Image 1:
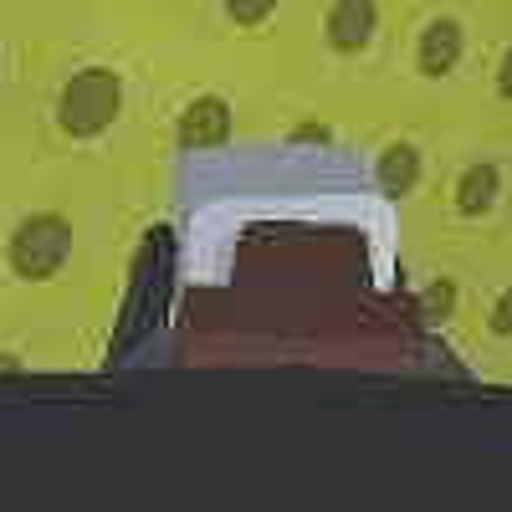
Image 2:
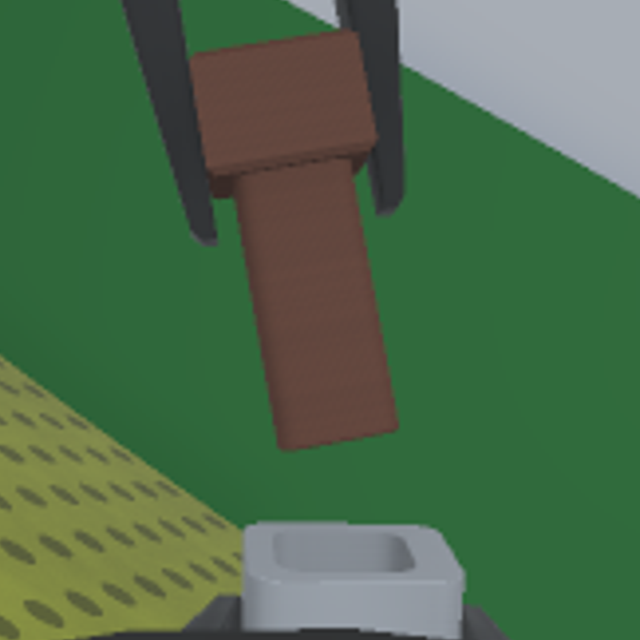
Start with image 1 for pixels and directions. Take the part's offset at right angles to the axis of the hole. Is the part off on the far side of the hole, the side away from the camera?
No

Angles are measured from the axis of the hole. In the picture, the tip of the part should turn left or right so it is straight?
left

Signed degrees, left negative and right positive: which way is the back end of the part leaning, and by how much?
-7°

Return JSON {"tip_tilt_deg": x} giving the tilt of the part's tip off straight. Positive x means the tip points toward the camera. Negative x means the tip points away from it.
{"tip_tilt_deg": -14}

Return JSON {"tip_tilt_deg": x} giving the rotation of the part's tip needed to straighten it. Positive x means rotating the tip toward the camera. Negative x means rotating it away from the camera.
{"tip_tilt_deg": 14}

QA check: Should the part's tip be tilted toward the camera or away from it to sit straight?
The tip should be tilted 14° toward the camera.
